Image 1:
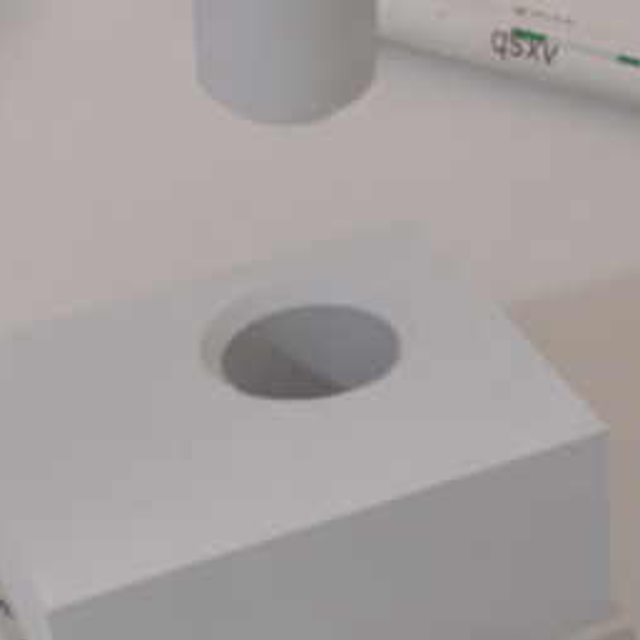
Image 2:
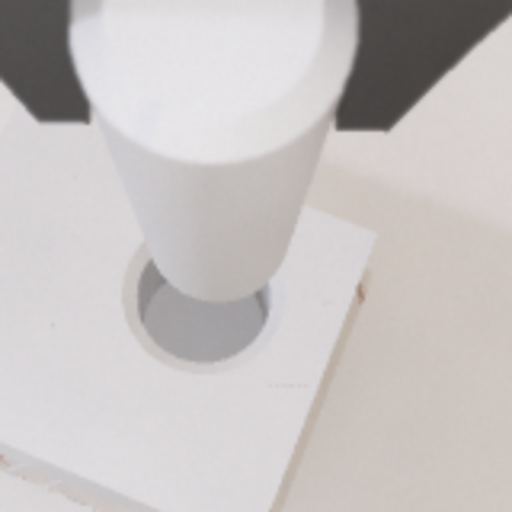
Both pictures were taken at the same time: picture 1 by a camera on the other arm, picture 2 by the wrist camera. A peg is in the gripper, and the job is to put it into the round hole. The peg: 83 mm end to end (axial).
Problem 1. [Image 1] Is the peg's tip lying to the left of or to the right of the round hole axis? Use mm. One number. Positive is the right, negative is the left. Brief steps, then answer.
Tip at (287, 88), round hole at (308, 337)
Gap along the axis ≈ 25.2 mm
Pushed straight in, it lands at (317, 327)
Its miss has a component of 9.7 px to the right
Scale that way ≈ 10.26 px/mm
Offset = 9.7 / 10.26 = 0.9 mm
Answer: 0.9
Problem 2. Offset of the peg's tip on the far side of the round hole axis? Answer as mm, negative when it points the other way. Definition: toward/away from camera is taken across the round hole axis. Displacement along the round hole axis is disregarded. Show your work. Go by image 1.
Image 1: tip at (287, 88), round hole at (308, 337)
Image 2: tip at (218, 233), round hole at (203, 293)
Let g be the gap along the axis, d the offset away from image 1's camera, and s the offset to the right in image 1
s ≈ 0.9 mm
In image 1 it looks 22.1 mm out along the axis: 0.84 g + 0.54 d = 22.1
In image 2 it looks 1.7 mm across the axis (right is positive): 0.64 d + 0.77 s = 1.7
Solving: g = 25.3 mm, d = 1.6 mm
Answer: 1.6
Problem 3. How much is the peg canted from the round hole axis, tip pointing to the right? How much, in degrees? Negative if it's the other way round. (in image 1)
-5
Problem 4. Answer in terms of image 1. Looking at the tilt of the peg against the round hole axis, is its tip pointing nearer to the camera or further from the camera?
further
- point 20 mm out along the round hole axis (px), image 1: (284, 150)
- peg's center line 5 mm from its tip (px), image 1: (285, 38)
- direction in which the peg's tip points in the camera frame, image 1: [0.00, 0.68, 0.73]
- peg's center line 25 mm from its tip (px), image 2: (217, 195)
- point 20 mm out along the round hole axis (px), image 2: (203, 251)
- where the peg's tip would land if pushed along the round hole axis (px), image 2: (216, 289)
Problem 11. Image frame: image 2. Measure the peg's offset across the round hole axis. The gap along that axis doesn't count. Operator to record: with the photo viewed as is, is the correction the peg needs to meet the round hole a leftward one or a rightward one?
Leftward
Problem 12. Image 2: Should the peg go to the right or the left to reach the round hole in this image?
The left
